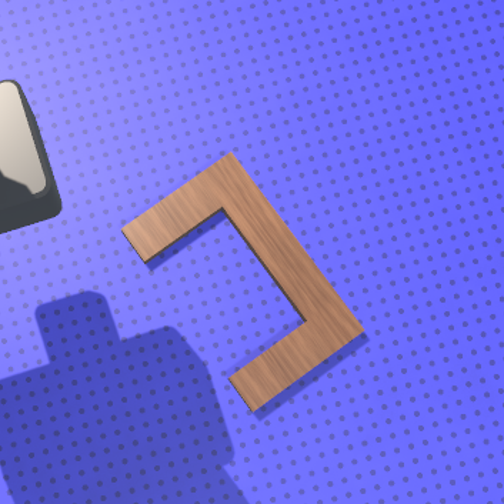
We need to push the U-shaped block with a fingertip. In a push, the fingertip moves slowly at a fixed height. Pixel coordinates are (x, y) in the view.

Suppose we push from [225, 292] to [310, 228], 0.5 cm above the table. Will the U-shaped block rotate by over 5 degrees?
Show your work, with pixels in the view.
In the view, it goes mostly right.
The center of mass is at [254, 271].
The push's line passes through the center of mass.
Pushing right, through the center of mass, slides it with almost no turn.
Answer: No.
